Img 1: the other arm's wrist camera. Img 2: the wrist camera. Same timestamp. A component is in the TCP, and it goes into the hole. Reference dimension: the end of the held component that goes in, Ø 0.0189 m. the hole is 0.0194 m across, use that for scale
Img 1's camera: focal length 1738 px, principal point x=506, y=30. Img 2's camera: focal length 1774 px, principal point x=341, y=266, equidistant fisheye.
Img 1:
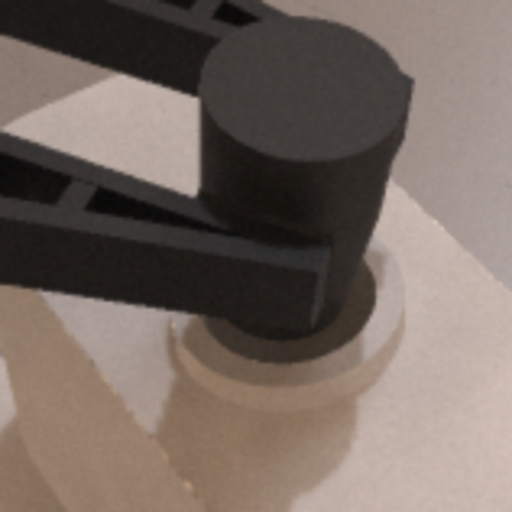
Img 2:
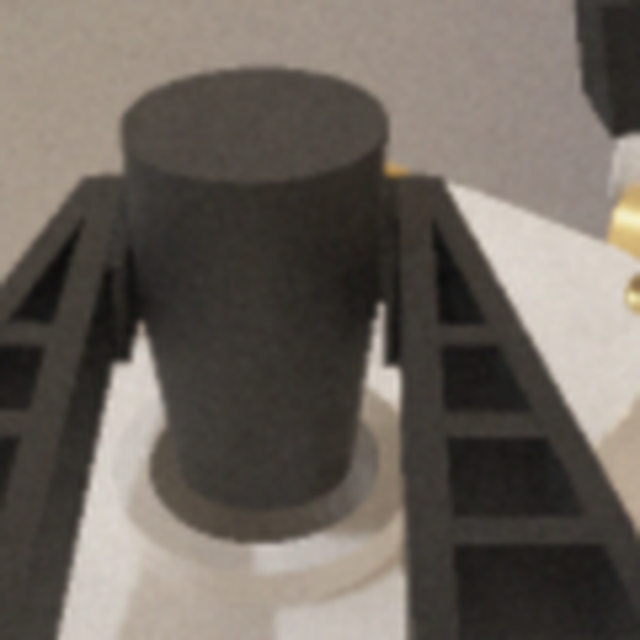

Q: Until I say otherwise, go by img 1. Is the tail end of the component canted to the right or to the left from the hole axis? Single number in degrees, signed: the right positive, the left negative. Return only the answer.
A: 7
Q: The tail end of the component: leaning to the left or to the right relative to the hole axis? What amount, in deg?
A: 7° right
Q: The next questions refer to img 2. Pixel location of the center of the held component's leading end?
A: x=264, y=457
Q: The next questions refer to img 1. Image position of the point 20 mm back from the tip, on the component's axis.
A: x=295, y=161
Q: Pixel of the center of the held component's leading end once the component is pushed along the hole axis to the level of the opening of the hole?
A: x=280, y=294
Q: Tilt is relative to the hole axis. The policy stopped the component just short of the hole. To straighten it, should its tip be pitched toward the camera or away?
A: Its tip should be pitched toward the camera.
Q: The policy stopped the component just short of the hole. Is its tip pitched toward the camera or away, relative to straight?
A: Its tip is pitched away from the camera.
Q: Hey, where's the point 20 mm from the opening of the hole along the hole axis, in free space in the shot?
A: x=278, y=162
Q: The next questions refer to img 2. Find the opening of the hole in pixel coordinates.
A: x=263, y=460
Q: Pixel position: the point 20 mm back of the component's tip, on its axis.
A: x=257, y=246
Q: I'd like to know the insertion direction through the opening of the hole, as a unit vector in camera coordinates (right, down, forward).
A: [0.01, 0.79, 0.62]
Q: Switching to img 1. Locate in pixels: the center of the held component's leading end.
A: x=279, y=286
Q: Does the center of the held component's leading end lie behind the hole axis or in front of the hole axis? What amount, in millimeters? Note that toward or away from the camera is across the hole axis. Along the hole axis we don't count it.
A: 0 mm
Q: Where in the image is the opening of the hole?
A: x=288, y=295
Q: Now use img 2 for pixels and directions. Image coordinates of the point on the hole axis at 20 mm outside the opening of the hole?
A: x=253, y=273
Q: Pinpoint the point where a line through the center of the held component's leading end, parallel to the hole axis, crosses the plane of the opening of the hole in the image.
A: x=265, y=467
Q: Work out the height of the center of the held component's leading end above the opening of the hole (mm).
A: 1
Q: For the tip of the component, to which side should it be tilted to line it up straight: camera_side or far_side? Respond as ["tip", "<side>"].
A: ["tip", "far_side"]
